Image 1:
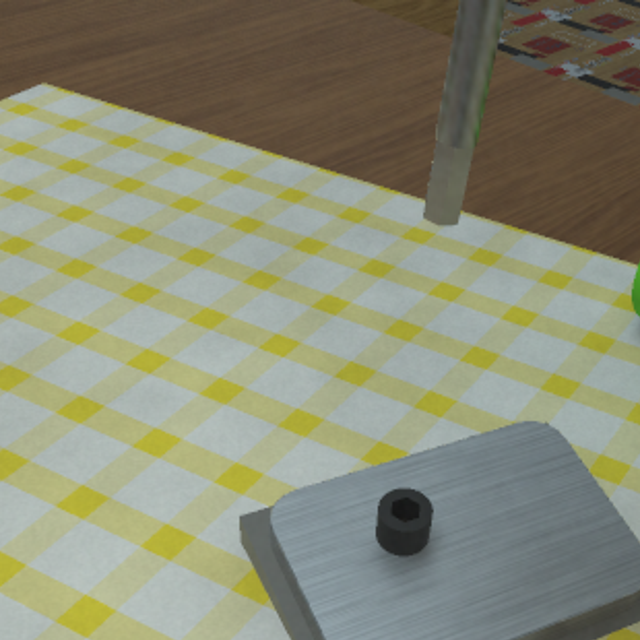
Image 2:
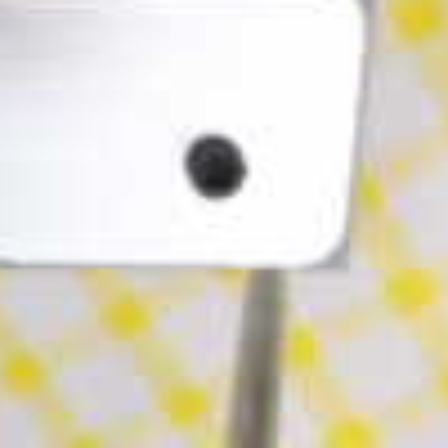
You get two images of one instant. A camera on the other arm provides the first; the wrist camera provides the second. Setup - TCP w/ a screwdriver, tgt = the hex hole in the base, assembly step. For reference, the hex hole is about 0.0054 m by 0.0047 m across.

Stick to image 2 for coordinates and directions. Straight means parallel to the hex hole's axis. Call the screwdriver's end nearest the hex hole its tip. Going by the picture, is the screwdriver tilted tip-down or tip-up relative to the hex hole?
tip-up

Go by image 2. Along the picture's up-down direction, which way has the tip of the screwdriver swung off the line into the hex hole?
Upward

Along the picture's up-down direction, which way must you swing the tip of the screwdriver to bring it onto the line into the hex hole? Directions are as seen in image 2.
Downward

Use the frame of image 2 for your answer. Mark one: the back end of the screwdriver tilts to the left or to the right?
left
